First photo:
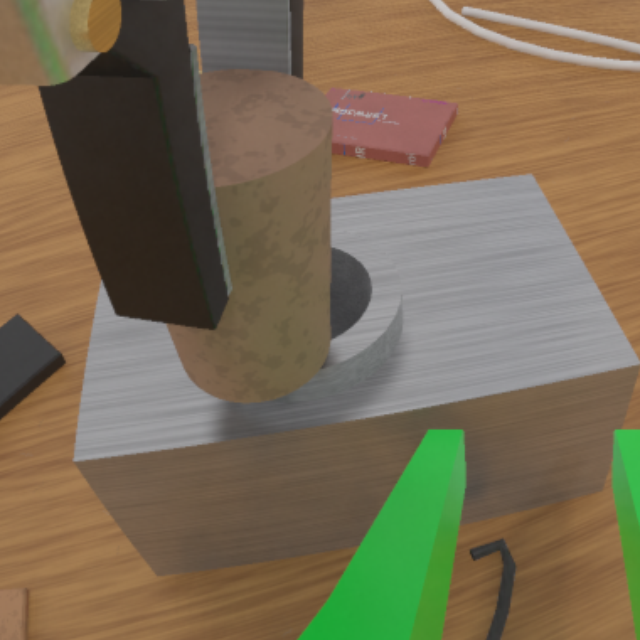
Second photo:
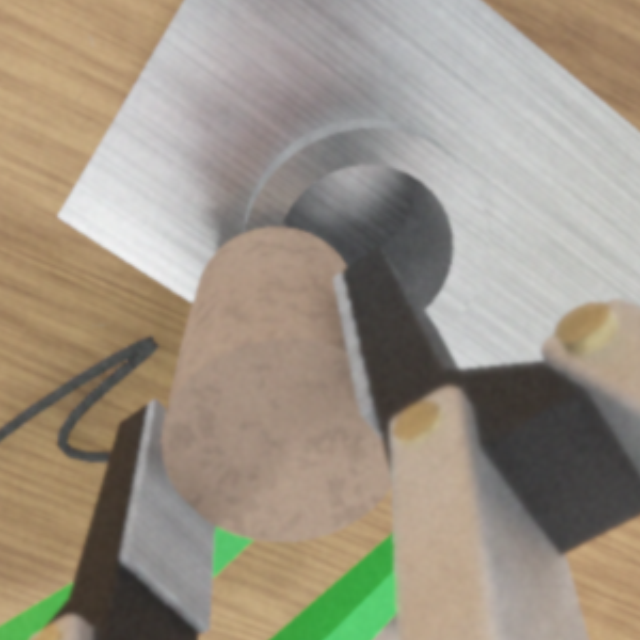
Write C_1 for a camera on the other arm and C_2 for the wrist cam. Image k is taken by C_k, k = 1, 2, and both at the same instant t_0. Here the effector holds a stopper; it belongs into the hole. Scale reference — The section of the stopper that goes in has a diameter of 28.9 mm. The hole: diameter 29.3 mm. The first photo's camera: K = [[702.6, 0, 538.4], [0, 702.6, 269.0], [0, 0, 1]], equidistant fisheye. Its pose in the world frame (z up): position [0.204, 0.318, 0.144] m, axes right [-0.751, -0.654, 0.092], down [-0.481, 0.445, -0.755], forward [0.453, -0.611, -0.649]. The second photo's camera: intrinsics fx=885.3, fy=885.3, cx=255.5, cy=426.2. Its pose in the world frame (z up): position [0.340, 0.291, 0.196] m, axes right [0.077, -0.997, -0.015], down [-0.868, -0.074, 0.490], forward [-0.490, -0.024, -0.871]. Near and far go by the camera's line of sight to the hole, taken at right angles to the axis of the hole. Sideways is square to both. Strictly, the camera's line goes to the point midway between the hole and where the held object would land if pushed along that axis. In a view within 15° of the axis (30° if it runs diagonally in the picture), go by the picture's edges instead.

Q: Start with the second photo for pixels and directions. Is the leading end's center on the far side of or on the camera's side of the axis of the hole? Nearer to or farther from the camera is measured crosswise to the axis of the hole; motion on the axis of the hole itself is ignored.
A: far side

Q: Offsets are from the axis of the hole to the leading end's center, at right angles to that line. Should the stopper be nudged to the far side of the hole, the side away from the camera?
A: No

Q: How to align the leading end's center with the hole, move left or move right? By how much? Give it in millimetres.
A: 16 mm right

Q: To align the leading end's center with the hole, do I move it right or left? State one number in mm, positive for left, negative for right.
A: -16

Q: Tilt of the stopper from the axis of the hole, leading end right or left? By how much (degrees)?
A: 0.7° left

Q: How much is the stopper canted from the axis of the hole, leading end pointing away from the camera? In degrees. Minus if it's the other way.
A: -3.4
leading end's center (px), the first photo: (254, 340)
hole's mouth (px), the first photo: (296, 292)
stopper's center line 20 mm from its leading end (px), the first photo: (238, 251)
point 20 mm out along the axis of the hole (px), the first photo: (281, 206)
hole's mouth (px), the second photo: (364, 254)
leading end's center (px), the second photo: (275, 303)
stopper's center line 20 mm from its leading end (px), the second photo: (278, 361)
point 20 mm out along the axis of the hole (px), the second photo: (377, 299)
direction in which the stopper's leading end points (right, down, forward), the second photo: [-0.01, -0.54, 0.84]
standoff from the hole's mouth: 3 mm
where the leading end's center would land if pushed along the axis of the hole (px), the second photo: (275, 296)
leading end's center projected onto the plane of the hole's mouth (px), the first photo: (258, 354)
